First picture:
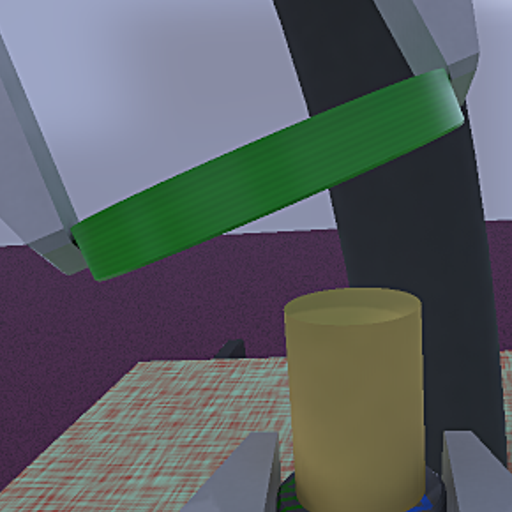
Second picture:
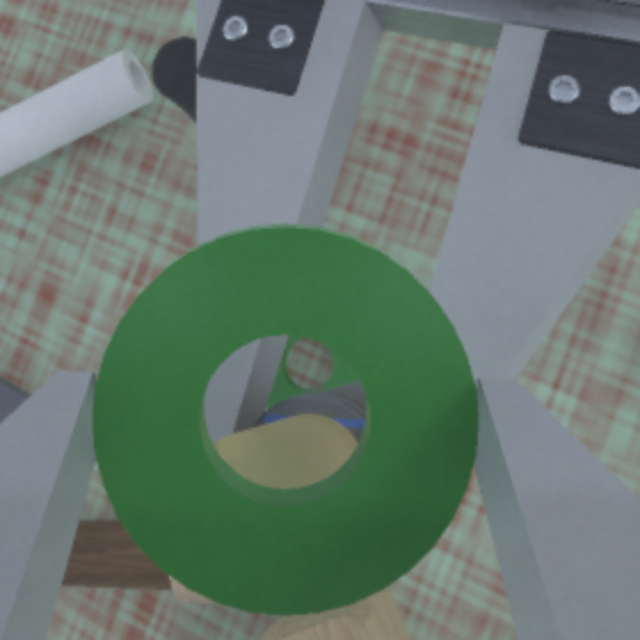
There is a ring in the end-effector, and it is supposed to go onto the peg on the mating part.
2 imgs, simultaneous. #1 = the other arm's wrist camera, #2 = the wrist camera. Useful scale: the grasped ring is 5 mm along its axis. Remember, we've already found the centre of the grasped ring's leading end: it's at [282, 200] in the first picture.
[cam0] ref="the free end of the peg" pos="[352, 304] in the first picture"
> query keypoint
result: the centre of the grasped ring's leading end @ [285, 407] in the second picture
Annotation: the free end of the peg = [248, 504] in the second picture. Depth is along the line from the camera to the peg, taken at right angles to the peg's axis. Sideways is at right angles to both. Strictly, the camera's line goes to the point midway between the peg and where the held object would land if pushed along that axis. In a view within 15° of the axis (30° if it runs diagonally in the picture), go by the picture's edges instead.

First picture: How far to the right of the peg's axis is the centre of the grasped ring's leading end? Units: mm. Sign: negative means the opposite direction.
-6.9
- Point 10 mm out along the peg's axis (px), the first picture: [348, 222]
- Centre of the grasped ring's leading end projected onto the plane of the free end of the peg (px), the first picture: [291, 346]
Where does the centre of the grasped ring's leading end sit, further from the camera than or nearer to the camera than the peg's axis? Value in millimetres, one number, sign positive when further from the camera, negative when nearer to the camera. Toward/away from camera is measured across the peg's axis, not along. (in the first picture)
-14.4
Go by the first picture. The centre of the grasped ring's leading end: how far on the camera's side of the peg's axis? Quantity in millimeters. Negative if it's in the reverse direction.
14.4
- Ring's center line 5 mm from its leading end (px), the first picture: [261, 152]
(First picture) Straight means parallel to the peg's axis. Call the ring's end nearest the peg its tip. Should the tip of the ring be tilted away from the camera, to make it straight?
Yes
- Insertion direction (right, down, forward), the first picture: [0.04, 0.97, 0.24]
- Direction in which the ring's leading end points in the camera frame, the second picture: [0.01, 0.02, 1.00]
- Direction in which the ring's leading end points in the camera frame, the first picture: [0.39, 0.91, 0.15]
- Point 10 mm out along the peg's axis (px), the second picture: [215, 519]
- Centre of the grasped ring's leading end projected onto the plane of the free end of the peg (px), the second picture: [327, 396]
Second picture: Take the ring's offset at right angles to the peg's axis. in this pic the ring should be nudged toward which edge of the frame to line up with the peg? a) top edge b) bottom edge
b
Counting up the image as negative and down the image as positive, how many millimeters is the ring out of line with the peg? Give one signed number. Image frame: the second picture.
-8.2 mm
